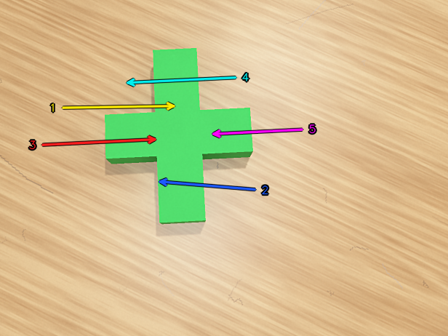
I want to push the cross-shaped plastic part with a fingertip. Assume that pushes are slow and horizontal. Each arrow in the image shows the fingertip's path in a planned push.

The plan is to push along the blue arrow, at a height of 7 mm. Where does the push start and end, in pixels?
From (254, 189) to (160, 181)

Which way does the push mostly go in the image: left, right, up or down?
left

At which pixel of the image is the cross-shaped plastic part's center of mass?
(179, 136)

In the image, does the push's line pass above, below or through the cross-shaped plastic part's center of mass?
Below it

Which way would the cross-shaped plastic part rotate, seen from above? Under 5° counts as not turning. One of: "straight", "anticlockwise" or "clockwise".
clockwise
